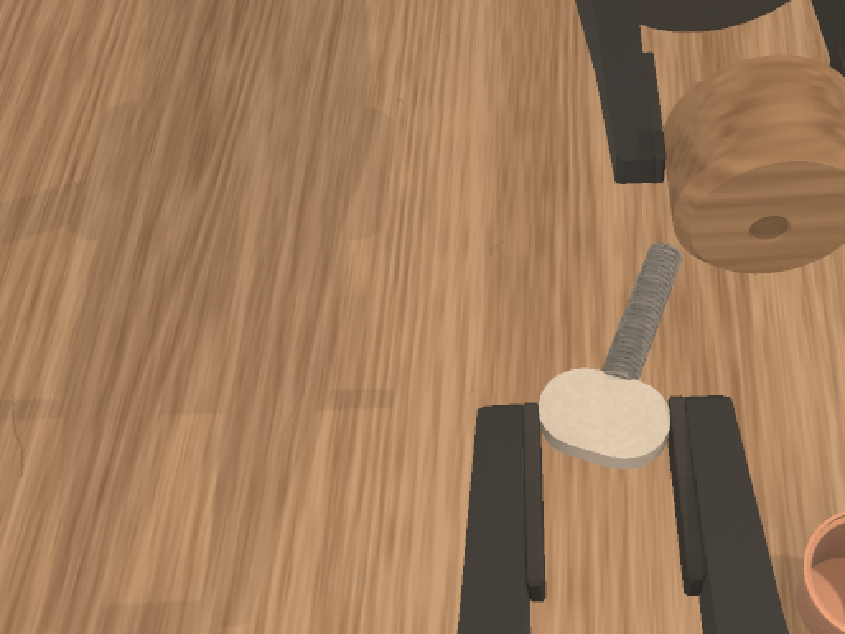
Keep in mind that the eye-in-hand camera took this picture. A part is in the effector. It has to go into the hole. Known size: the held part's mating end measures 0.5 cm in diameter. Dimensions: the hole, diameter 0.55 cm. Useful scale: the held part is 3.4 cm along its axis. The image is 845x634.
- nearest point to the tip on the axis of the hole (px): (777, 269)
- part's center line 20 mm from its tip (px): (623, 366)
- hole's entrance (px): (769, 229)
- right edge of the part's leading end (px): (682, 255)
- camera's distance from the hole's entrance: 14.8 cm

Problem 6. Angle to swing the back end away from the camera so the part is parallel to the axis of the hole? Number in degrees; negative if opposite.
+8
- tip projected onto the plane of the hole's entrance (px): (660, 214)
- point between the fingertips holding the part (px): (602, 410)

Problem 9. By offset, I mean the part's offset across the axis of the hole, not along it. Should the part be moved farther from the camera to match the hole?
Yes

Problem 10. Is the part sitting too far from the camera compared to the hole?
No
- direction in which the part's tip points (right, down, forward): [0.35, -0.78, 0.52]
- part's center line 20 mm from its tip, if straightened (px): (679, 378)

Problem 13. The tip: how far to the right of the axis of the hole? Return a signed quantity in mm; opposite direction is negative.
-14.8

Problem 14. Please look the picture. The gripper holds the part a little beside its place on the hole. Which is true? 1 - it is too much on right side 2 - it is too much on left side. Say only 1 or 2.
2

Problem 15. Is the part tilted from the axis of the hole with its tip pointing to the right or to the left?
right
